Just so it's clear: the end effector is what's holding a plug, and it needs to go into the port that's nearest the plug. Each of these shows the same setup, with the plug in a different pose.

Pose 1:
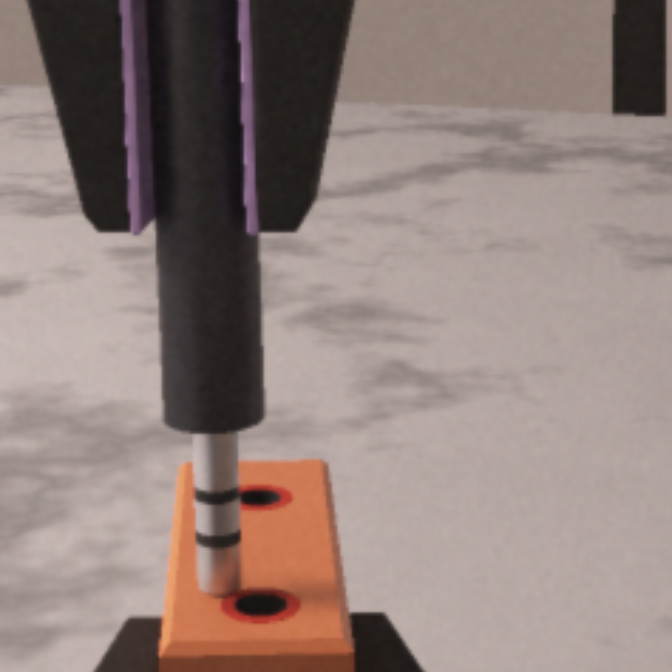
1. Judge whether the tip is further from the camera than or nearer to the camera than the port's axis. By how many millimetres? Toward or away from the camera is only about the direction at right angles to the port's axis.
further, 2.3 mm
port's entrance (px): [260, 605]

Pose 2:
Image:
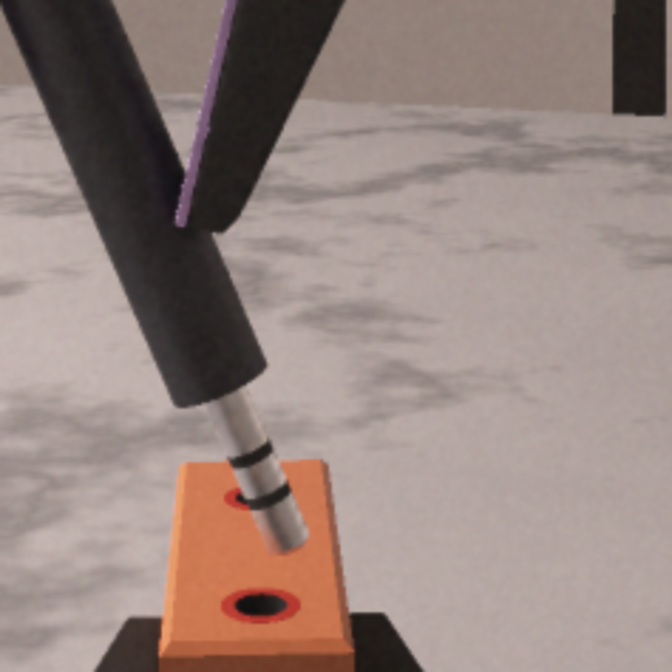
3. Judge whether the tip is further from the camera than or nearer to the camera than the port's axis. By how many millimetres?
further, 1.7 mm
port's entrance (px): [260, 605]

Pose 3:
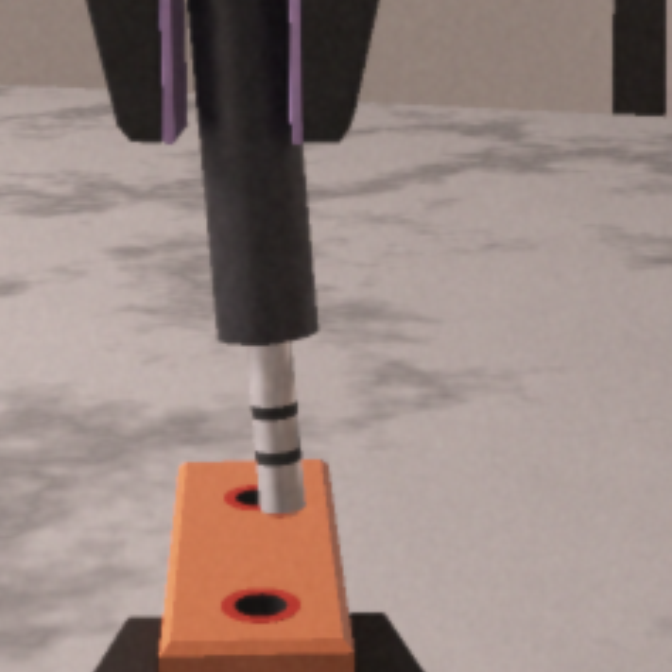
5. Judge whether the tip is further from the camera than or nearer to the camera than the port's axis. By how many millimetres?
further, 2.2 mm
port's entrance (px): [260, 605]

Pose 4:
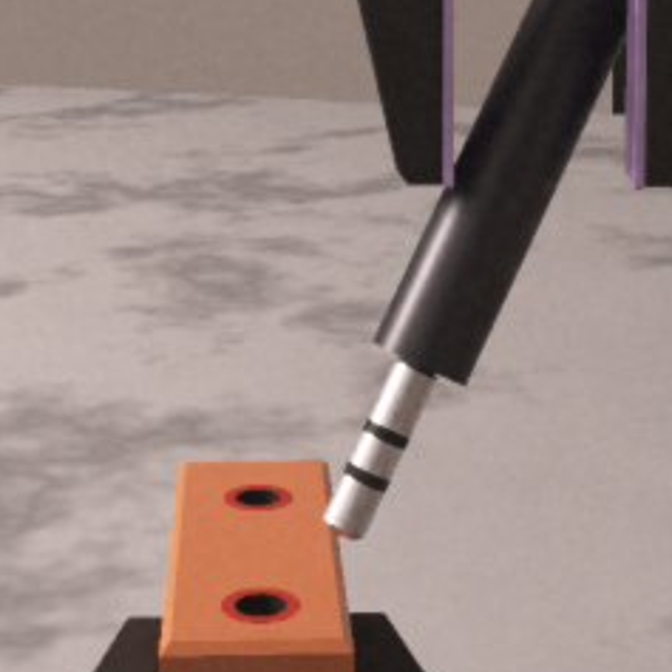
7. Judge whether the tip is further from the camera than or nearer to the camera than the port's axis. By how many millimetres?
nearer, 0.4 mm
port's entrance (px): [260, 605]

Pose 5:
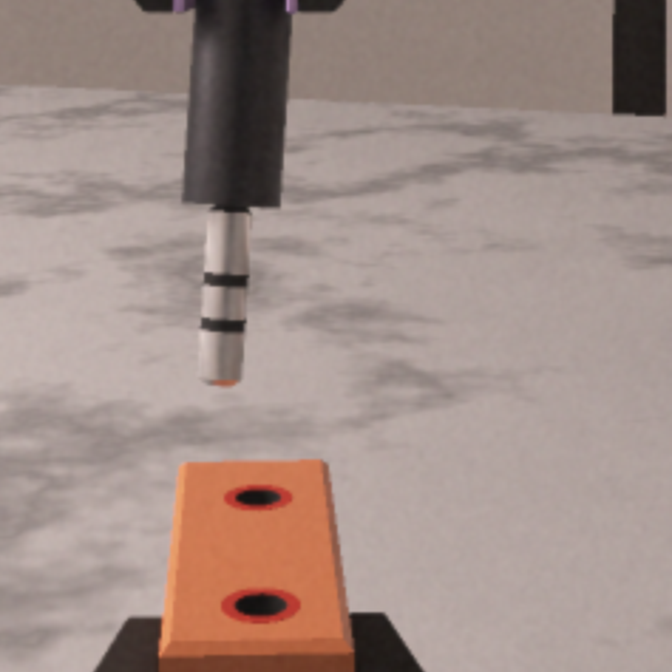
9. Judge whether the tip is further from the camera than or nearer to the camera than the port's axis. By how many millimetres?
further, 5.8 mm
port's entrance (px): [260, 605]

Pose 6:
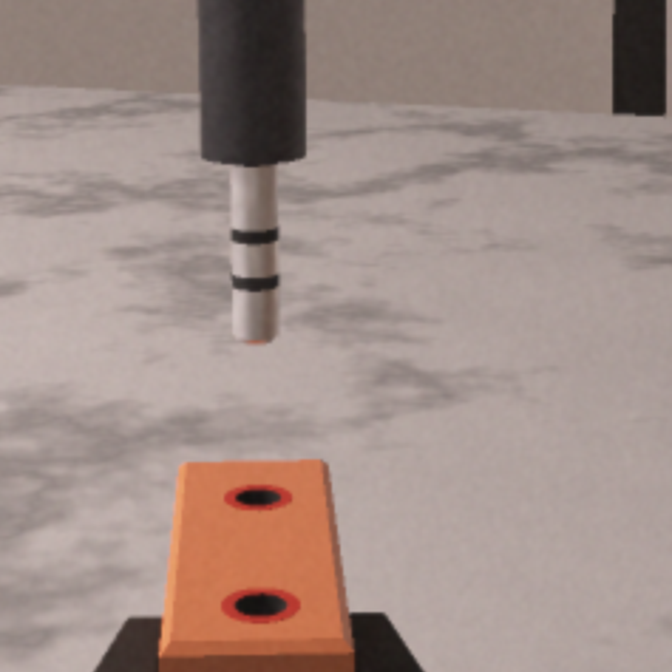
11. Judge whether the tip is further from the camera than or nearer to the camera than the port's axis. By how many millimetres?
0.0 mm
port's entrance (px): [260, 605]

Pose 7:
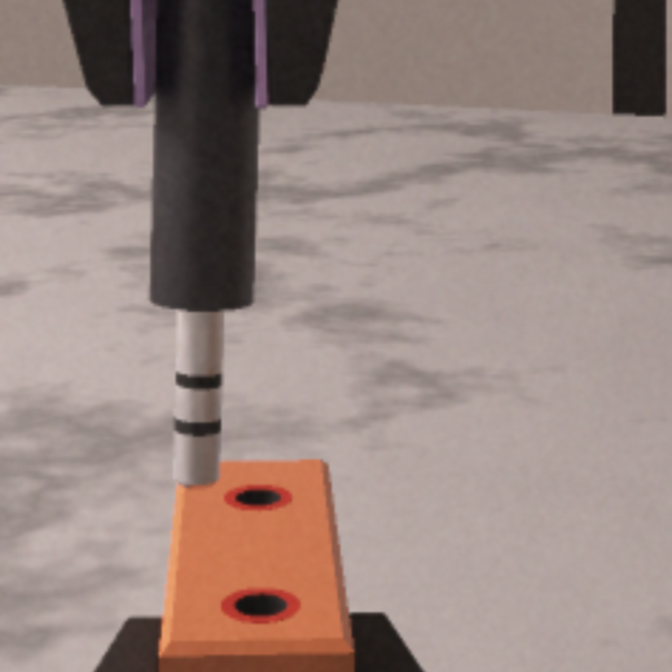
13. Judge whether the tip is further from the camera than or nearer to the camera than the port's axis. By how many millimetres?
nearer, 0.2 mm
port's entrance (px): [260, 605]

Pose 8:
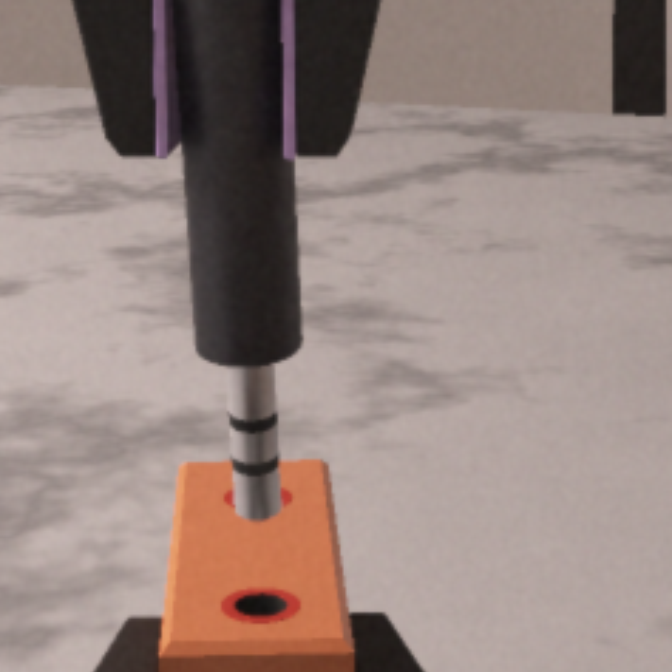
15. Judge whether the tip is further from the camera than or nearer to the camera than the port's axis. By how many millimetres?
nearer, 1.5 mm
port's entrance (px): [260, 605]
